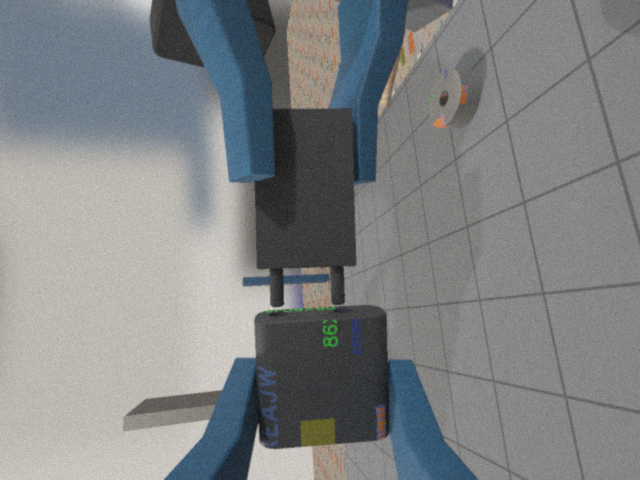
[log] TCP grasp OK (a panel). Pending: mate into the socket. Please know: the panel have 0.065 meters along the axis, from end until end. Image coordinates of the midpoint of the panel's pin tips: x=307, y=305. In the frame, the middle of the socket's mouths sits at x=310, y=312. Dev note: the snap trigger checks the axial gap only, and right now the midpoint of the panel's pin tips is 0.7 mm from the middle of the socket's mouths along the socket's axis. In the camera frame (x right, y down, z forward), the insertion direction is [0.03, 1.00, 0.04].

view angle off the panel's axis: 80.6 deg

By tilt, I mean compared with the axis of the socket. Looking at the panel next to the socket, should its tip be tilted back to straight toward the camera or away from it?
Its tip should be tilted back away from the camera.

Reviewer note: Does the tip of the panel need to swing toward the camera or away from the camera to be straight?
The tip needs to swing 3.6° away from the camera.
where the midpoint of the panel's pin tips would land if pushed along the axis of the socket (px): x=307, y=307

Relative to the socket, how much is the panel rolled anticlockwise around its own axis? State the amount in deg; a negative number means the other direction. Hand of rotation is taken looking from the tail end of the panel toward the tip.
-1.2
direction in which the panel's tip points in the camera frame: [0.03, 1.00, -0.02]
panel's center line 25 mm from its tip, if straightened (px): x=305, y=230

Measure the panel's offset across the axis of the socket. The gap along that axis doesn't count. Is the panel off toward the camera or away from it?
away

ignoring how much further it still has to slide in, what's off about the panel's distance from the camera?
it's too far
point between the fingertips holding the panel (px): x=305, y=181

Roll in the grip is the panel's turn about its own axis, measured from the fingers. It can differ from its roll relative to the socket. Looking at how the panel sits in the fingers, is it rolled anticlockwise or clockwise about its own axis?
clockwise
